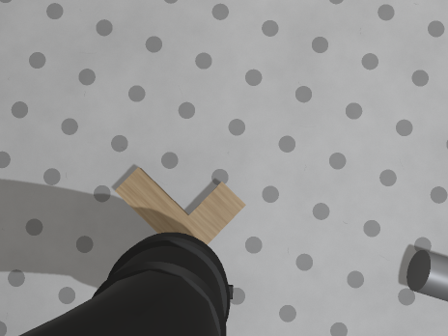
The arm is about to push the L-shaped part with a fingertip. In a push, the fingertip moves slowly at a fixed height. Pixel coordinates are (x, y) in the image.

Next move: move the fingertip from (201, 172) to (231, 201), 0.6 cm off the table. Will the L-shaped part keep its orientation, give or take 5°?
No.
